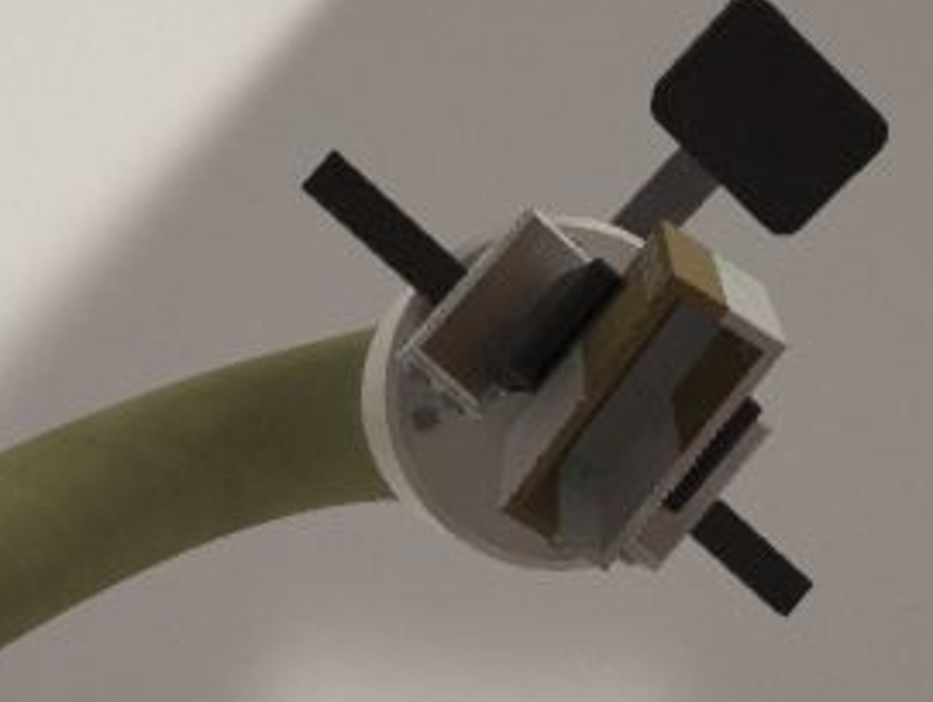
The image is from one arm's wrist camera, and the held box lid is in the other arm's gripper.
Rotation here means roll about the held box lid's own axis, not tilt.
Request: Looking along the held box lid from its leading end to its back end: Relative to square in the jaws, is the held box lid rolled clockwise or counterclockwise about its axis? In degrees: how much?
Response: counterclockwise, 9°
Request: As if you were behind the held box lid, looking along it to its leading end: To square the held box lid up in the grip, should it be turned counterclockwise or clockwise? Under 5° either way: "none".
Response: counterclockwise
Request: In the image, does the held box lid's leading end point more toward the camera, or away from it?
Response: toward
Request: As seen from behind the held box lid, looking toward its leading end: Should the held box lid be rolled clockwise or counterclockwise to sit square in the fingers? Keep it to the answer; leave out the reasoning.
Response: counterclockwise
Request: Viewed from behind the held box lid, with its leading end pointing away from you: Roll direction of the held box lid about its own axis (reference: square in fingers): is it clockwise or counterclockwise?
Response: clockwise
